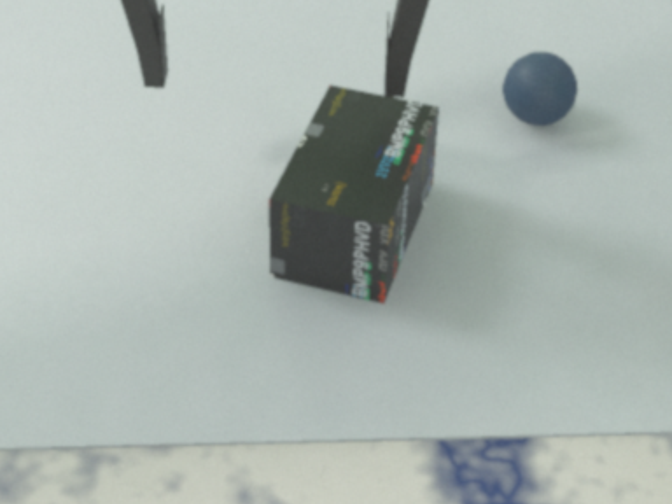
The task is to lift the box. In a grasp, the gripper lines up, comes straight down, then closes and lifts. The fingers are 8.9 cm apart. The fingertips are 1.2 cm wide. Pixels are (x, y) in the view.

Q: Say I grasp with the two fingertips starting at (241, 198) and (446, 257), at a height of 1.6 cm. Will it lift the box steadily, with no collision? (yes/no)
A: yes
